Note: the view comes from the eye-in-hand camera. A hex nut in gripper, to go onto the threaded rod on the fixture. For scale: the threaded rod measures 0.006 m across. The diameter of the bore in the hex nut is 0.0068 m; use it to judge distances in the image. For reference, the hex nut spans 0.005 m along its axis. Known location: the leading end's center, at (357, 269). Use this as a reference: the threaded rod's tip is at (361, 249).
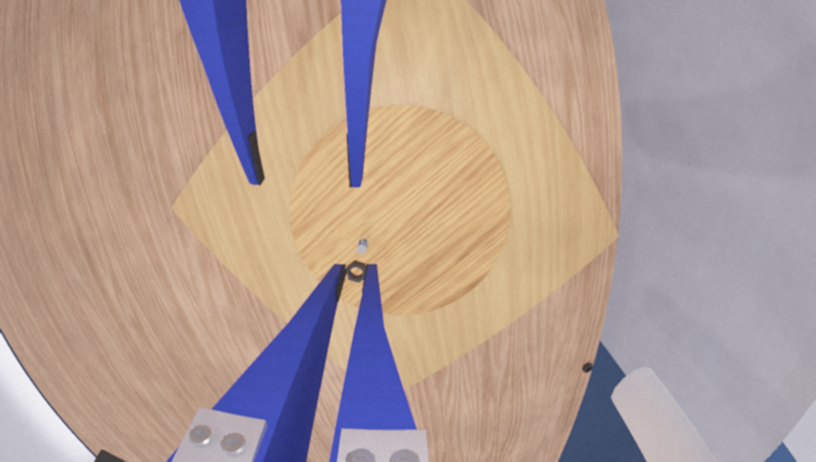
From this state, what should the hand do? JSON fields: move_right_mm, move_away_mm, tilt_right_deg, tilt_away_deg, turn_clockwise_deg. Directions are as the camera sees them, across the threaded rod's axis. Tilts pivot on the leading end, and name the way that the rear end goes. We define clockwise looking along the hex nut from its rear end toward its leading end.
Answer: {"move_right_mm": 0.0, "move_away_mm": 0.0, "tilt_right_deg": 0, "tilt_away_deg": 0, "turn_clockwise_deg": 0}
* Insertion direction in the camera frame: [0.00, -0.36, 0.93]
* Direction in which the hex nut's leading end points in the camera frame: [0.00, -0.36, 0.93]
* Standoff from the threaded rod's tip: 25 mm
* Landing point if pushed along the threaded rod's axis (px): (361, 249)
